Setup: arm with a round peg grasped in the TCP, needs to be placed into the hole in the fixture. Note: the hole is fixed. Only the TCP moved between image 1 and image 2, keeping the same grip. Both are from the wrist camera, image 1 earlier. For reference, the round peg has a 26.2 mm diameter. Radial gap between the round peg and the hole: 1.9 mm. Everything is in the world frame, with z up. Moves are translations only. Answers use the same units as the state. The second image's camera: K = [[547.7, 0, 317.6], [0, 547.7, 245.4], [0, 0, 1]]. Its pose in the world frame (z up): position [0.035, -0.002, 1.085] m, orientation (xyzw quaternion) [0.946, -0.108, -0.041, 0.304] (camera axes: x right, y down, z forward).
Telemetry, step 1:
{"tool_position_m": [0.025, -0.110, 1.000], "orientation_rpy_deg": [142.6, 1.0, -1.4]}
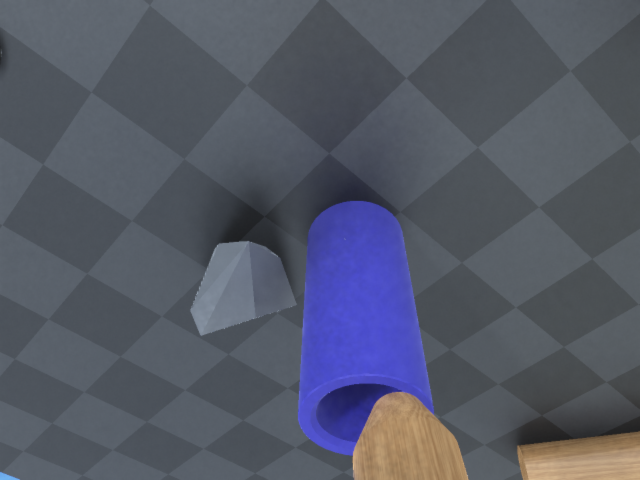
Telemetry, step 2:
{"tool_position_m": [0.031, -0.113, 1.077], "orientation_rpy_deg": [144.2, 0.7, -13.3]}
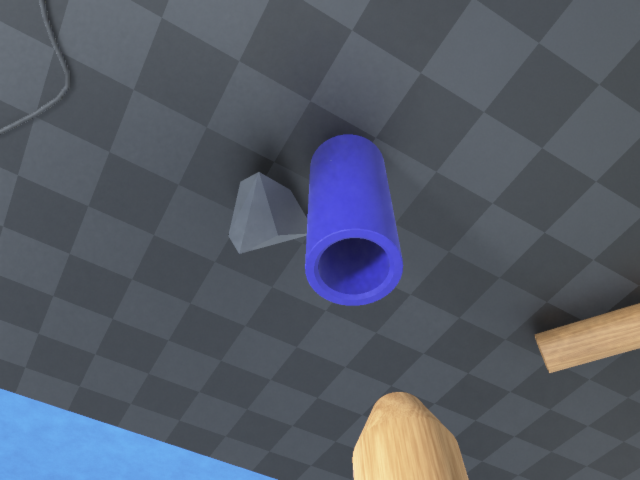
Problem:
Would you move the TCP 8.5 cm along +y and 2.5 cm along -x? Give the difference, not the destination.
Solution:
[-0.025, 0.085, 0.000]

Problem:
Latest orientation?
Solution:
[144.2, 0.7, -13.3]
